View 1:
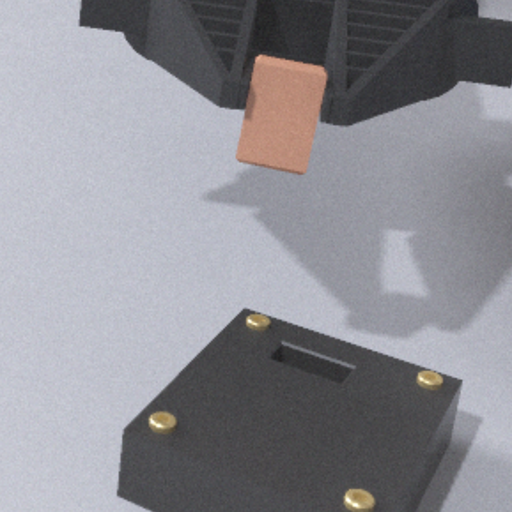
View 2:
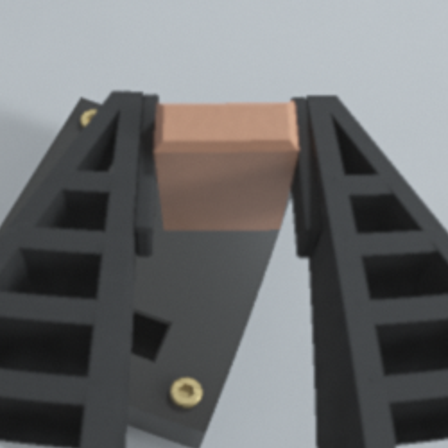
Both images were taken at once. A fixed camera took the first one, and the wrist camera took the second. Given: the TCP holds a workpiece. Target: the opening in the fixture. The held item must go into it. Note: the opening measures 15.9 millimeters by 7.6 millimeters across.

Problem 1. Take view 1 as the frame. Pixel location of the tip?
x=270, y=165

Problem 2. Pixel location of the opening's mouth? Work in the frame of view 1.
x=311, y=362

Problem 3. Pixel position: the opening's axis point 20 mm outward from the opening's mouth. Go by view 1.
x=324, y=277

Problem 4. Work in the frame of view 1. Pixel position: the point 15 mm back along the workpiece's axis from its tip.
x=285, y=94

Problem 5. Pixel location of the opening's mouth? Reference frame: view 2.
x=118, y=325

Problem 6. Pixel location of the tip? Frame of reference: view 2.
x=222, y=211

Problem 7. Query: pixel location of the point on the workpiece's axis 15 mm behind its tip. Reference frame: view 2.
x=224, y=154

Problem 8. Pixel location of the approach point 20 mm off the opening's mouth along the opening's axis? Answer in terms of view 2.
x=115, y=278

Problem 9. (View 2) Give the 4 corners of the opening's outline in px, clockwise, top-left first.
x=85, y=292, x=169, y=323, x=153, y=360, x=67, y=327

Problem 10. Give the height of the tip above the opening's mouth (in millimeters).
43 mm

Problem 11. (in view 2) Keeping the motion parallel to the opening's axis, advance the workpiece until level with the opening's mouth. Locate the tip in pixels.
x=198, y=332

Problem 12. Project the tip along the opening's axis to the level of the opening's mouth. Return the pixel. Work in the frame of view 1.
x=245, y=349

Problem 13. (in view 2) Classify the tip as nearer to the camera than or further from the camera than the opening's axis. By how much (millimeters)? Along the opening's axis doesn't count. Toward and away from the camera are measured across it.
0 mm

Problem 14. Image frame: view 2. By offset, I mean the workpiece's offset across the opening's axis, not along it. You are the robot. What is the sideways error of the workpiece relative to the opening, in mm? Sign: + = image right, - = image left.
+14 mm

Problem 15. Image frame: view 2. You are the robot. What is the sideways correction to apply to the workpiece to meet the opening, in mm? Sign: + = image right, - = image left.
-14 mm

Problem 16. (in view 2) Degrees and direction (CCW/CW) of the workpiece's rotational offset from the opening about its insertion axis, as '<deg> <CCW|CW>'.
19 CCW

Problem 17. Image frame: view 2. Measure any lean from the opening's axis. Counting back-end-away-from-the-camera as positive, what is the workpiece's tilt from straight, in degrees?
-6 degrees

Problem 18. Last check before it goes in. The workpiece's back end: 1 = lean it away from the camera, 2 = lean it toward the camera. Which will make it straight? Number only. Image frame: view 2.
1

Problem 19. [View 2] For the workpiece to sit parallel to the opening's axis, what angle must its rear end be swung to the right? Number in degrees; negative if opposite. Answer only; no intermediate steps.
4

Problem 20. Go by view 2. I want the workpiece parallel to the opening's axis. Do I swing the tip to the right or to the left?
left

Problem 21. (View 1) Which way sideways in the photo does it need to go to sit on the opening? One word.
right

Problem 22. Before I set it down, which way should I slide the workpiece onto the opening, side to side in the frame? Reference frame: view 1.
Right

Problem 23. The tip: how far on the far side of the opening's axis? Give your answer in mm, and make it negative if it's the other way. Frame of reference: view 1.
0
